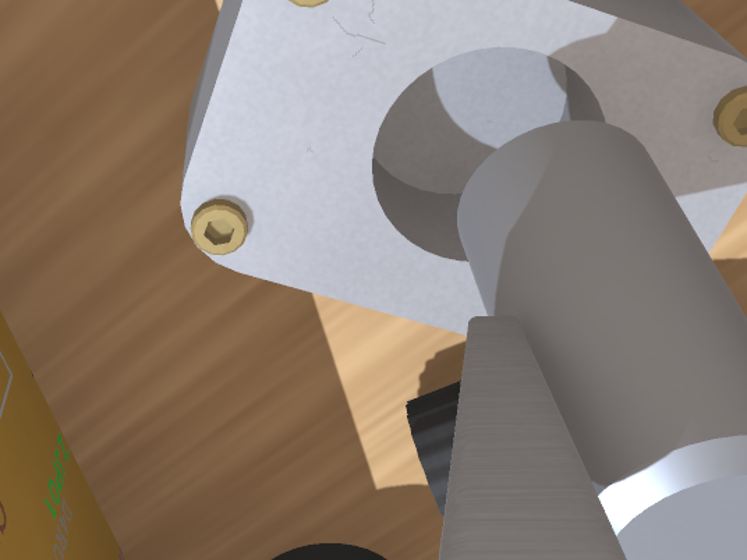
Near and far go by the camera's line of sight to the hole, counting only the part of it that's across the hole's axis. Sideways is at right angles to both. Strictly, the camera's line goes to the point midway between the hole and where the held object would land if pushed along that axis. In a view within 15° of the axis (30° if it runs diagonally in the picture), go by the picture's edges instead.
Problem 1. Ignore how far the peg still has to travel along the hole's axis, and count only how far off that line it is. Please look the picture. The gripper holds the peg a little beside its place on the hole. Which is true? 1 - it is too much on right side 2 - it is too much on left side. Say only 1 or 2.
1

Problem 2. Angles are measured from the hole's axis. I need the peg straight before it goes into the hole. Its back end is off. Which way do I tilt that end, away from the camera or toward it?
Toward the camera.

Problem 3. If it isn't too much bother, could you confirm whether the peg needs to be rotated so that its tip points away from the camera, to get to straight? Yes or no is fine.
Yes
